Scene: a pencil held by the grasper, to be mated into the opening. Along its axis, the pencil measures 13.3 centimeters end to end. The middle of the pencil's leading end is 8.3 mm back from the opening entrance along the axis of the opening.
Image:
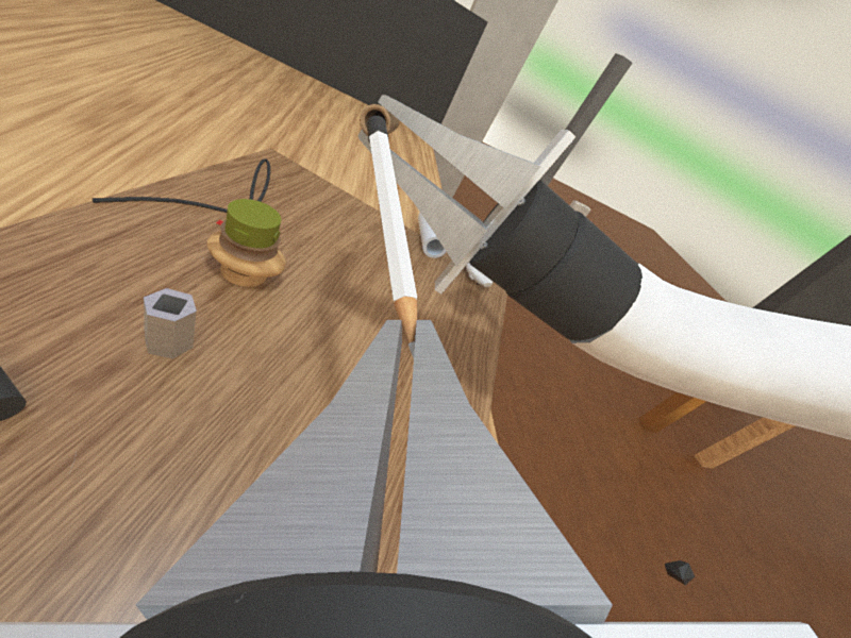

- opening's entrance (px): x=375, y=122
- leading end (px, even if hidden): x=376, y=123
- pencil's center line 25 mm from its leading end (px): x=381, y=155
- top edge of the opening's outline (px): x=374, y=109
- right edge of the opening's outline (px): x=386, y=122
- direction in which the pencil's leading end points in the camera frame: [-0.17, -0.86, 0.47]
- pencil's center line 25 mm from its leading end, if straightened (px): x=369, y=125
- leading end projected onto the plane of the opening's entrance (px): x=378, y=123
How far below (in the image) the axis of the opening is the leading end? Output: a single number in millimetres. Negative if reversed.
0.6
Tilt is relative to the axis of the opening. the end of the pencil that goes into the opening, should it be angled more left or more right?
right
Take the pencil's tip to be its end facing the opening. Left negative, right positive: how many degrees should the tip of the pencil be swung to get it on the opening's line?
10°
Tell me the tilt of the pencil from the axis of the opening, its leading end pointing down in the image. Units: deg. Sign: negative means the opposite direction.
-32
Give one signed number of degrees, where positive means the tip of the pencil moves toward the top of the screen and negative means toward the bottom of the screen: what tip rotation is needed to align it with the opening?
-32
